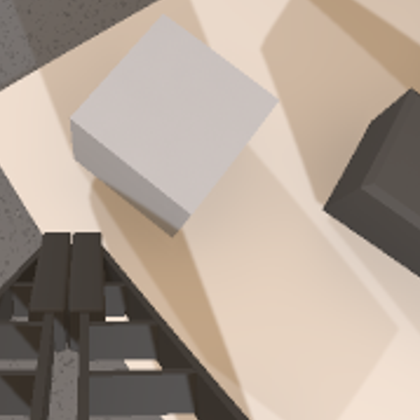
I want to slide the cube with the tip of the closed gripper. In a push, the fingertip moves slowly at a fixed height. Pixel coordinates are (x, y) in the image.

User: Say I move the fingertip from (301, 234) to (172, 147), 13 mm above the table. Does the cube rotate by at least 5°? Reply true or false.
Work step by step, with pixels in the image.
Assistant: In the image, it goes mostly left.
The center of mass is at (168, 132). Projected to the push's height, it's at (165, 142).
The push's line passes through the center of mass.
Pushing left, through the center of mass, slides it with almost no turn.
Answer: false
